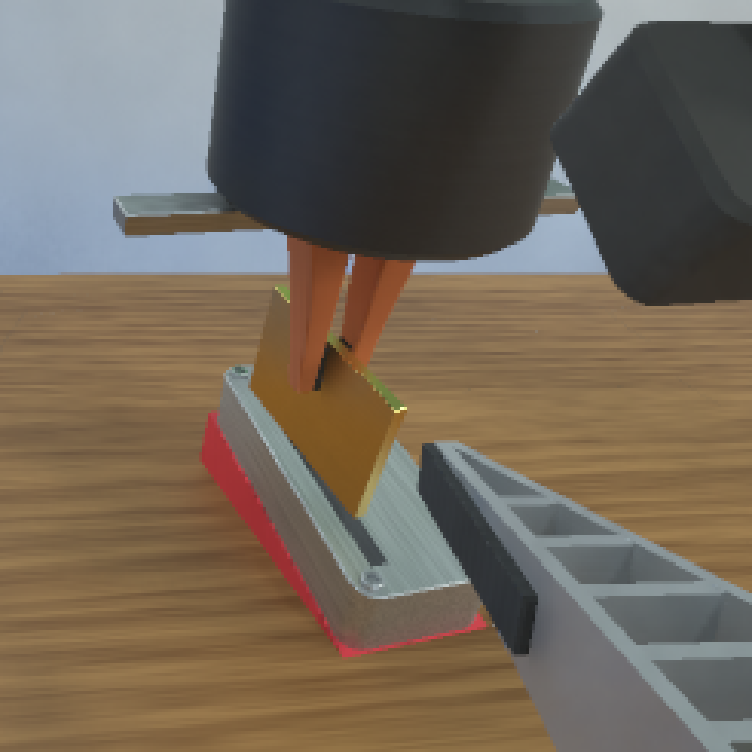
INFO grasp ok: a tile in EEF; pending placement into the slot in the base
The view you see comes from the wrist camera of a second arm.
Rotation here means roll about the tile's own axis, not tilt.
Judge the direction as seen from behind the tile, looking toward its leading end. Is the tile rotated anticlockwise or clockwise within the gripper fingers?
Anticlockwise
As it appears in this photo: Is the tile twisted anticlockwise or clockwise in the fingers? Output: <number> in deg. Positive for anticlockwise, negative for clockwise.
8
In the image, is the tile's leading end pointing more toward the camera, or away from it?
Away
